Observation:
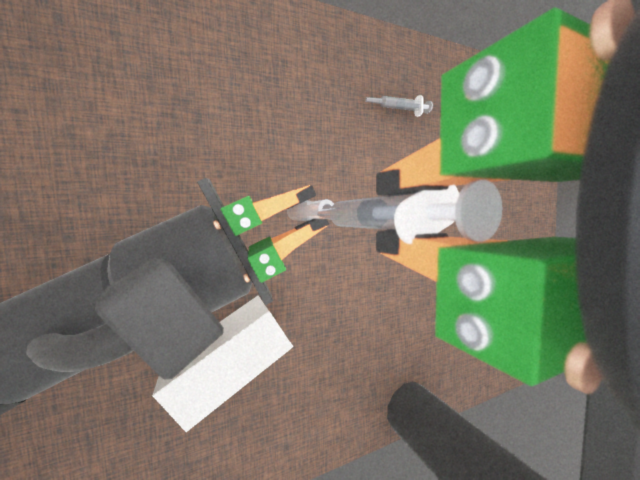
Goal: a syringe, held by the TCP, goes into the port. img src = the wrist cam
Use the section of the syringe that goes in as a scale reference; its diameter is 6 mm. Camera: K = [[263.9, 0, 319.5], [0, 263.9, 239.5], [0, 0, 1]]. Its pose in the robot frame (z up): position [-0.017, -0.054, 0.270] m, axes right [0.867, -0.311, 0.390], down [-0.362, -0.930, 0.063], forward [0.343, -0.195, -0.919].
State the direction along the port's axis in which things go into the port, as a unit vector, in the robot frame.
[0.00, 0.02, -1.00]
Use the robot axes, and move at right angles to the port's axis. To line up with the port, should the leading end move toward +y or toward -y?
+y
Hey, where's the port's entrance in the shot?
[327, 209]
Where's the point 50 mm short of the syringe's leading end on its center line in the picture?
[374, 213]
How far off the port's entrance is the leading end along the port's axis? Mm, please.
1 mm
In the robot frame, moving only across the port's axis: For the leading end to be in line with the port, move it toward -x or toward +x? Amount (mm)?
+x, 5 mm
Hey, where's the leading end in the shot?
[321, 214]
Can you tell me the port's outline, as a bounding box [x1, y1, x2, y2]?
[322, 203, 332, 214]
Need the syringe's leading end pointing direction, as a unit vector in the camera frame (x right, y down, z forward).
[-0.39, -0.08, 0.92]
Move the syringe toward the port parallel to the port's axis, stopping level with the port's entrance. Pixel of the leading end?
[320, 214]
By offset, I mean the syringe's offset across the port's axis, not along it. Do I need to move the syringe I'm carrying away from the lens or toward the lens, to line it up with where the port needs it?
I need to move it away from the lens.
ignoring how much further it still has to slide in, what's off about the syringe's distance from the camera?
it's too close
